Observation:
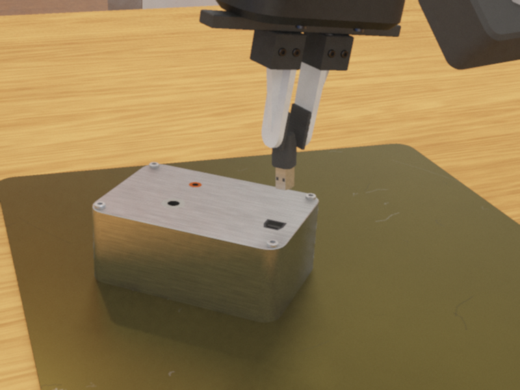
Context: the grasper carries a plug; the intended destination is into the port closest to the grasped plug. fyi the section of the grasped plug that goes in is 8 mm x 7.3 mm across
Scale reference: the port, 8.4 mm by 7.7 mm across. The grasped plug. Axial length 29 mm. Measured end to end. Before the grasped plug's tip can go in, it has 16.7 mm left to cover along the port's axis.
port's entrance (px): [273, 224]
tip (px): [283, 187]
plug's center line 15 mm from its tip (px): [284, 159]
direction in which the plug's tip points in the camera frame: [0.00, 0.92, 0.40]
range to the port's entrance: 43.5 cm
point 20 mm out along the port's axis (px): [276, 188]
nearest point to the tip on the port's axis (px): [275, 194]
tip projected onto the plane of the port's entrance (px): [281, 216]
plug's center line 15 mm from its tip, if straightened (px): [285, 159]

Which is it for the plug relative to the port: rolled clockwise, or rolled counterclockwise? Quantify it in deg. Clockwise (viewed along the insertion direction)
Hard to tell from this view: somewhere between 33 deg clockwise and 3 deg clockwise. A closer look or another angle would help.

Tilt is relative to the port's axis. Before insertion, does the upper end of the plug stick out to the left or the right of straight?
left

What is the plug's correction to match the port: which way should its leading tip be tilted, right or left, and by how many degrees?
Left, 3 degrees

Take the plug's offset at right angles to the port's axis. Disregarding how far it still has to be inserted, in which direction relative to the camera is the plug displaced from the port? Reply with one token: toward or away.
away

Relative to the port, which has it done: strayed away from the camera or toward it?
away
